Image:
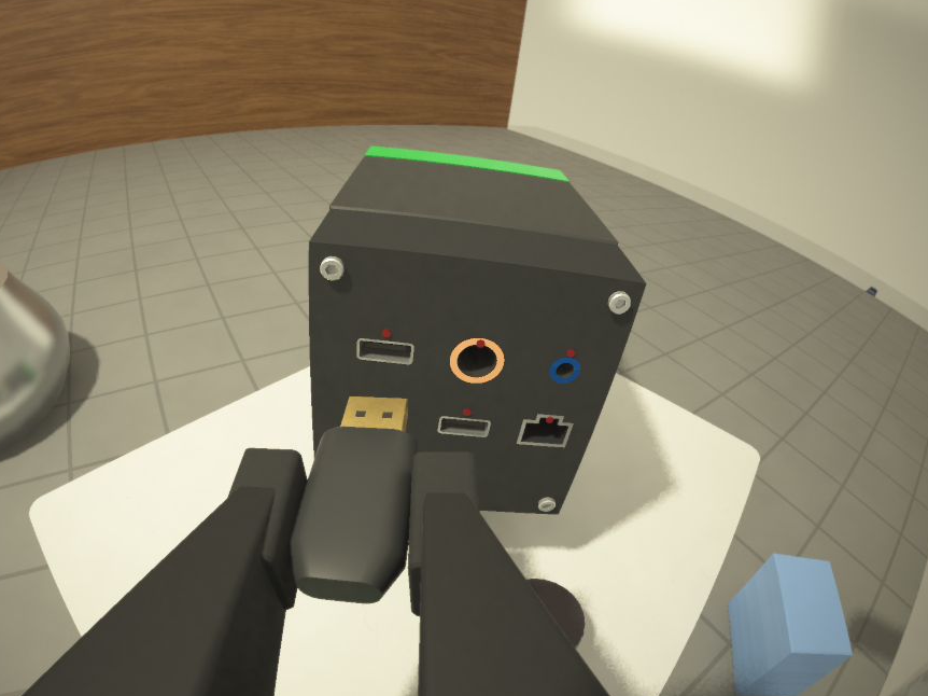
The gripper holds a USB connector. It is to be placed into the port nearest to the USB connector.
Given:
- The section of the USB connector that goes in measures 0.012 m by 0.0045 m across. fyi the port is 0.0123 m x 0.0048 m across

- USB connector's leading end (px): (378, 405)
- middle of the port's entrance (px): (385, 351)
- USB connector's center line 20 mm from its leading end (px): (363, 475)
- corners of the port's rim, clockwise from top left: (359, 340), (411, 345), (409, 362), (359, 357)
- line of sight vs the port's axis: 34°
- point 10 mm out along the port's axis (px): (380, 376)
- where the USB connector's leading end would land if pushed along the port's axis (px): (388, 351)
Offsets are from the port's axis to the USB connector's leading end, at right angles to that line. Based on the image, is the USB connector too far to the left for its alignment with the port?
No
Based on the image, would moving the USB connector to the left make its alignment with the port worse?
No
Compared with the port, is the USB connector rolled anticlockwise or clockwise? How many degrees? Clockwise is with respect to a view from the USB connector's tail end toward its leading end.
7° anticlockwise
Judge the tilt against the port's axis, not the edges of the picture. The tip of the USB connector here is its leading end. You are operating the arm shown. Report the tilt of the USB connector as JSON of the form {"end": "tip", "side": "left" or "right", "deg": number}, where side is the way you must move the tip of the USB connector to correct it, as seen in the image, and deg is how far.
{"end": "tip", "side": "left", "deg": 2}
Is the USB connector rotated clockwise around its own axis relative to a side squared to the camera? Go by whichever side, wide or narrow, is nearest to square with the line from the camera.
no
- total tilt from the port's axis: 2°
